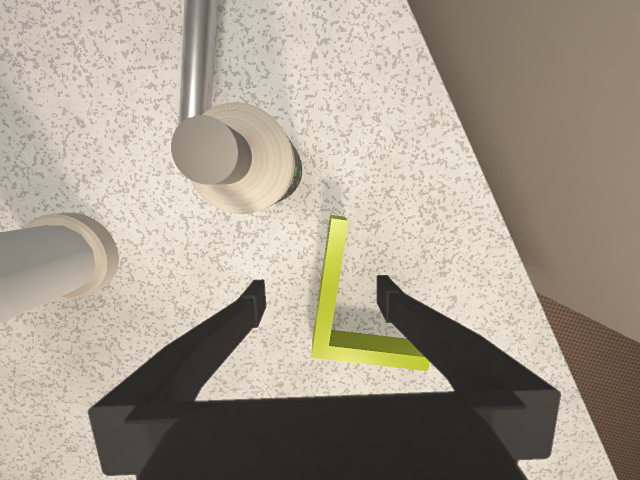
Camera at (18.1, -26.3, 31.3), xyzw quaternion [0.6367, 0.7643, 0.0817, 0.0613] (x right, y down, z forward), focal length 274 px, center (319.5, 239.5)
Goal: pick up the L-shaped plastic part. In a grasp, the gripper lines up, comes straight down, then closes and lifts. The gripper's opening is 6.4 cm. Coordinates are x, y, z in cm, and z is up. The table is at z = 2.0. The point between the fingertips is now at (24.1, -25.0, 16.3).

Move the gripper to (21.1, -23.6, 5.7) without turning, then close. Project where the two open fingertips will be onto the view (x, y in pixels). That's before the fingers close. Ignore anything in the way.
(305, 222) and (373, 219)

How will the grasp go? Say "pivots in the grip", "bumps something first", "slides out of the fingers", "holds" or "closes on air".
closes on air

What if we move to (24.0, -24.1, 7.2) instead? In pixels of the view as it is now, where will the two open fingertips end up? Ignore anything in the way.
(294, 253) and (364, 251)

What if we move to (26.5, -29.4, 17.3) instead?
(177, 326) and (293, 322)

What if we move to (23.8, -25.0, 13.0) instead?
(275, 270) and (366, 267)

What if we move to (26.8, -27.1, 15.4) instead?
(229, 320) and (331, 317)

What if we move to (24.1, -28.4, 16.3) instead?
(205, 283) and (317, 279)

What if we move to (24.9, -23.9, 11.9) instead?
(290, 281) and (376, 278)

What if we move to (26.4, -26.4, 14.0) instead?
(245, 307) and (340, 304)

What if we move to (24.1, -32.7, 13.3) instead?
(160, 256) and (256, 253)
